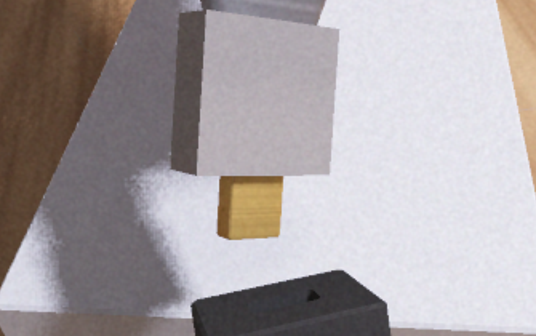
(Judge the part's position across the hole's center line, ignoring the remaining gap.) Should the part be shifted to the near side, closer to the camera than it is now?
Yes
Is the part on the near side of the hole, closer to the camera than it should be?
No
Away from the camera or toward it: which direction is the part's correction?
Toward the camera.
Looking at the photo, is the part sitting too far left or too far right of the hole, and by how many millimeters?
Too far left, 2.6 mm
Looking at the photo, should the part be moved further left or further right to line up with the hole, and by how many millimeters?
Further right, 2.6 mm
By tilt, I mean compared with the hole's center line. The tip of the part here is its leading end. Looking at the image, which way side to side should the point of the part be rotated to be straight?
Right
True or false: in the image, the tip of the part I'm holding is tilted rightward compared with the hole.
False
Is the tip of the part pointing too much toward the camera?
Yes
